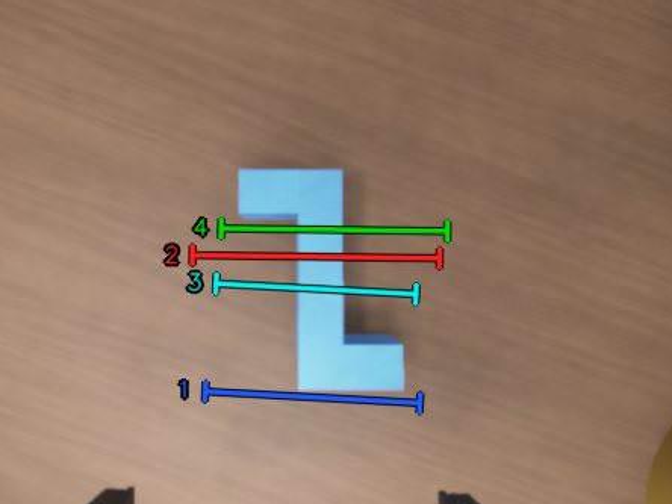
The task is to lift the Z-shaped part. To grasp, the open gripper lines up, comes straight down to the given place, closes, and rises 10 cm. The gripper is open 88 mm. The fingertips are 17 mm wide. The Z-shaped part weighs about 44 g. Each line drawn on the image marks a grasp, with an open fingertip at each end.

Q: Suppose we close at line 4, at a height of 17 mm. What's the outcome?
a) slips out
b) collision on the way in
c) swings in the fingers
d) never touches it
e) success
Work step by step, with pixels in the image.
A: Open fingertips: (221, 228) and (447, 231)
Way in: clear.
The fingers overlap it by 7 mm from their tips.
Width at the pads: 38 mm
Once gripped, the pads press on it about 5° from head-on.
Weight: about 44 g
Center of mass: (318, 277), 23 mm horizontally from the middle of where it's gripped
The pads can hold that.
Answer: e
